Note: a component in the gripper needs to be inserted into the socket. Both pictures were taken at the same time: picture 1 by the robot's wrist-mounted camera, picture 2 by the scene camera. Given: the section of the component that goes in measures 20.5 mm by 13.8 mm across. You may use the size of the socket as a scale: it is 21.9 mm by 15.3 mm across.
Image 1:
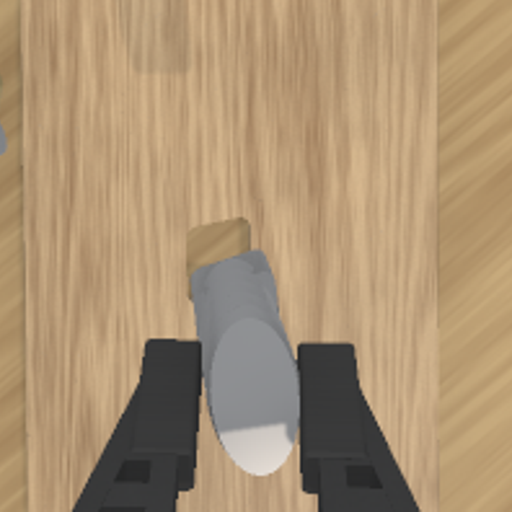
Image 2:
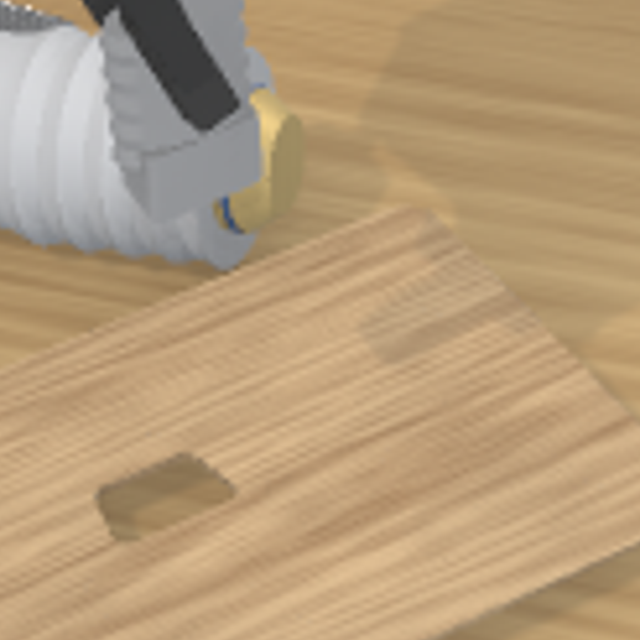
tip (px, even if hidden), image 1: [233, 309]
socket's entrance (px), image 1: [218, 264]
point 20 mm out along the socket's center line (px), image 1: [226, 301]
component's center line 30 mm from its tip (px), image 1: [253, 389]
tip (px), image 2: [188, 183]
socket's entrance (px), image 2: [160, 495]
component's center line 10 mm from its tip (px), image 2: [183, 130]
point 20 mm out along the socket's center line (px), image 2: [143, 401]
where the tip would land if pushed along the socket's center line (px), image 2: [233, 454]
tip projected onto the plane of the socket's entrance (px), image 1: [209, 204]

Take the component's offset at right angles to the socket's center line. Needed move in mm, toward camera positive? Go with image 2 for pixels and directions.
7 mm

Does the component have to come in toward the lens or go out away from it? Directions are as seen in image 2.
in

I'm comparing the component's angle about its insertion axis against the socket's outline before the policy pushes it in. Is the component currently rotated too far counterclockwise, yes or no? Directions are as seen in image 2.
Yes.

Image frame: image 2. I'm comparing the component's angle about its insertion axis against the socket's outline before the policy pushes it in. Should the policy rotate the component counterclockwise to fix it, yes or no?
No.

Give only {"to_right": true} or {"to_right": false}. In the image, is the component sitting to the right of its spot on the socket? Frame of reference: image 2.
{"to_right": true}

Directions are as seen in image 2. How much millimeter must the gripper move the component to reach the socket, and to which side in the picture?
13 mm to the left

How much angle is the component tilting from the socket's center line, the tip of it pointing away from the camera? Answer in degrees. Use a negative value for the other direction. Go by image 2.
-1
